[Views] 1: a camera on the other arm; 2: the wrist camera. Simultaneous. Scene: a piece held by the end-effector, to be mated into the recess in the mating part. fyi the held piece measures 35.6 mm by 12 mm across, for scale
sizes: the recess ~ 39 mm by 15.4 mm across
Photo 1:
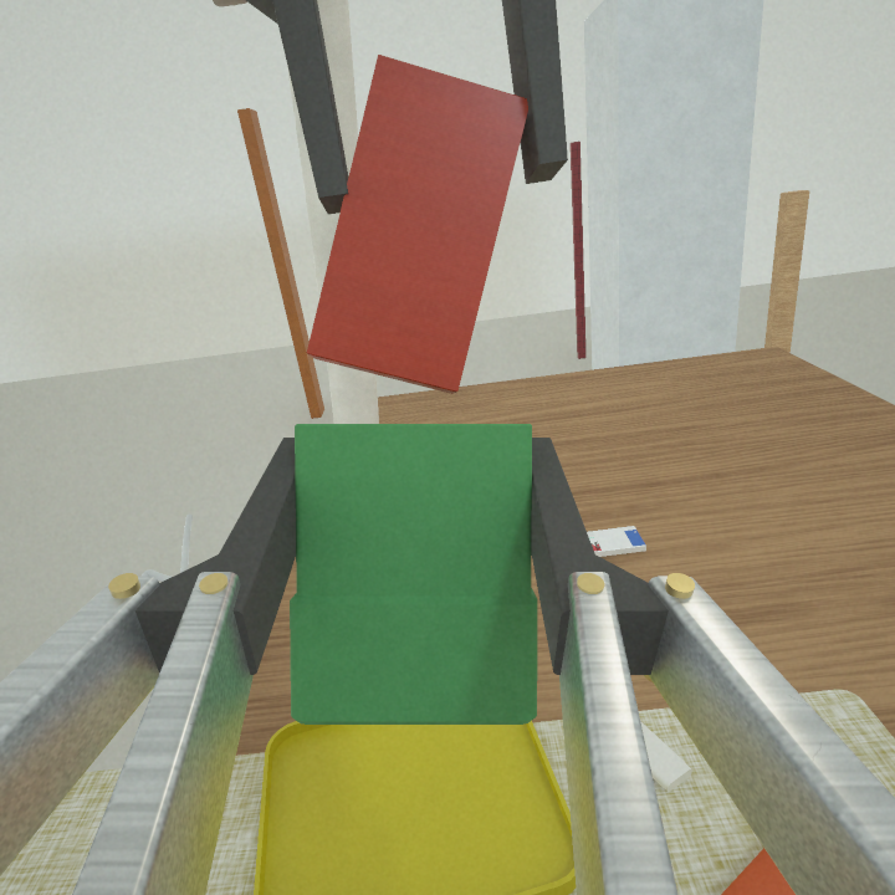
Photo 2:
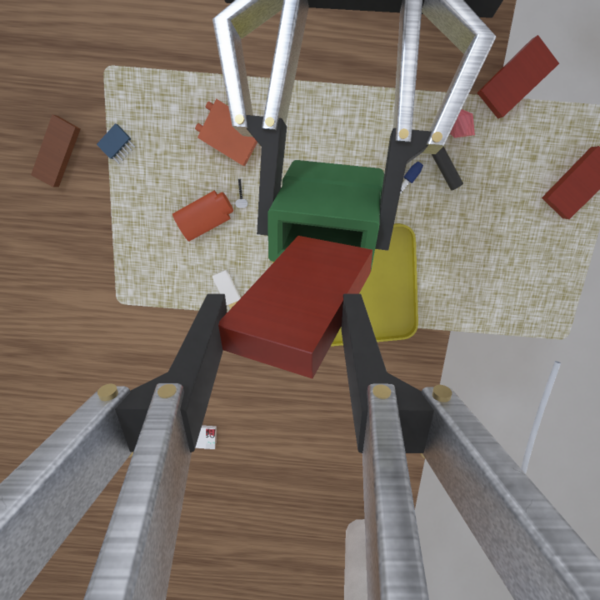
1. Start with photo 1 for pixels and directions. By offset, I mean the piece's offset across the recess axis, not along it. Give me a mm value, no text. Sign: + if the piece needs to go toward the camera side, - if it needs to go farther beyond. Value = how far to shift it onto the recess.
-1.4
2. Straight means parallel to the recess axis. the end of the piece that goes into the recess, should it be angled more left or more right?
right
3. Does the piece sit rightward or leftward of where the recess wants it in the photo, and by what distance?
Leftward, 7.8 mm
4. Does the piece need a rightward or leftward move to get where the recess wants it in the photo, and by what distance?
Rightward, 7.8 mm
